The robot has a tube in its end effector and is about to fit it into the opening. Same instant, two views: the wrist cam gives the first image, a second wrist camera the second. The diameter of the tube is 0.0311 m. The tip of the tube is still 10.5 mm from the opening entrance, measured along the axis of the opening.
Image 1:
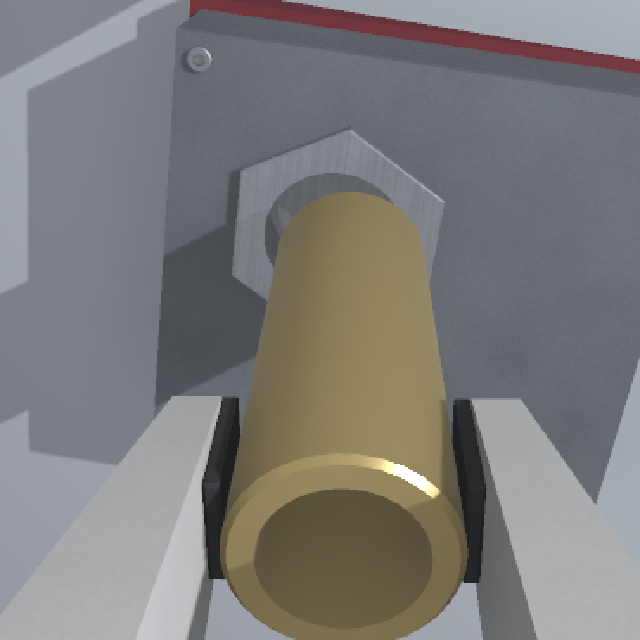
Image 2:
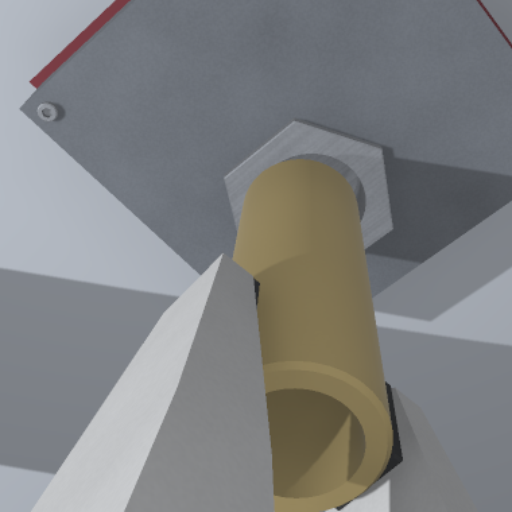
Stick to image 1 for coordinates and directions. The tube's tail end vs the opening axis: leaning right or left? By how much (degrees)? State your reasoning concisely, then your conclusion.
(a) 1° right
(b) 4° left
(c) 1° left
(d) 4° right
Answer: Leading end at (350,260)
50 mm back along its center line: (347,394)
If it were straight, that would be at (324,392)
The difference has a component of 22.8 px right
At about 6.22 px/mm, that's 22.8 / 6.22 = 3.7 mm
Its tail end leans asin(3.7 / 50) = 4° that way, so its leading end points left
So: d
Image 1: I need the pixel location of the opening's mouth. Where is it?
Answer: (334,240)
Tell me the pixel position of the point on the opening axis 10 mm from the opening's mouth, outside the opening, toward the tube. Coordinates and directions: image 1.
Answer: (329,259)
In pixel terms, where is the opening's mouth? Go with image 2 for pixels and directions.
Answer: (310,204)
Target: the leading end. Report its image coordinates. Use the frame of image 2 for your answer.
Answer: (300,213)
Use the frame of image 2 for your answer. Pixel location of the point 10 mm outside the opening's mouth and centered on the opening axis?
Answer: (312,221)
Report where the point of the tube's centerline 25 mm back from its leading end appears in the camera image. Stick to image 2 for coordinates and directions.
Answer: (299,257)
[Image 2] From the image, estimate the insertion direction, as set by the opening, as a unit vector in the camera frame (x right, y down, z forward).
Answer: [-0.03, -0.43, 0.90]
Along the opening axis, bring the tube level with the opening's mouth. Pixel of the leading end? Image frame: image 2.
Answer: (298,195)
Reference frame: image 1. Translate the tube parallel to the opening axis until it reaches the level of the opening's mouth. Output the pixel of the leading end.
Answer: (354,240)
